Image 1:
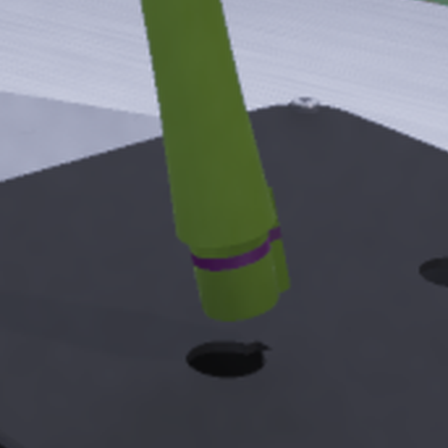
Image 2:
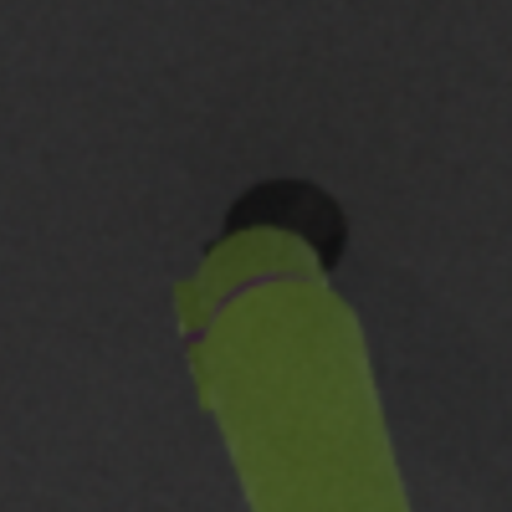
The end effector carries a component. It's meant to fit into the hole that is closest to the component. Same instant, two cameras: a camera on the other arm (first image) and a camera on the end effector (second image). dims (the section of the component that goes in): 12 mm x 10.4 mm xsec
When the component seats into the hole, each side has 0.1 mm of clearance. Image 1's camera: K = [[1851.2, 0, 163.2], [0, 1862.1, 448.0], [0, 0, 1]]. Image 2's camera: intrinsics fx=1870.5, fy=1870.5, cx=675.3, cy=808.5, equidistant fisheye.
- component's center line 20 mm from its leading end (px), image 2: (303, 423)
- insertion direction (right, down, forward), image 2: [-0.16, -0.69, 0.71]
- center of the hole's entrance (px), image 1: (225, 359)
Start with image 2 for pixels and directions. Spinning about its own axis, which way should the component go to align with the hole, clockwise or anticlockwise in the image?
It should go anticlockwise.
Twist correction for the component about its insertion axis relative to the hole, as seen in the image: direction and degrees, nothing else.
counterclockwise 13°
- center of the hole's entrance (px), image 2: (285, 234)
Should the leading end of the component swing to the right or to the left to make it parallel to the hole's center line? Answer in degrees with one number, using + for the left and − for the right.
-11
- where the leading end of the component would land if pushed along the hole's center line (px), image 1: (239, 355)
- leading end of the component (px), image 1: (241, 304)
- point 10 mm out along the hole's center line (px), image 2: (283, 288)
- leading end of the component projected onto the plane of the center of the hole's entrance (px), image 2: (259, 238)
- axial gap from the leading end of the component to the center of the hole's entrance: 0.8 cm
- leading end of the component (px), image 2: (257, 279)
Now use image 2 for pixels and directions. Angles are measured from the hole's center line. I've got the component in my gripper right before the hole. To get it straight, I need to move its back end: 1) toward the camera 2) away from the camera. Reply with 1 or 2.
1
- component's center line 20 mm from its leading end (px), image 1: (213, 162)
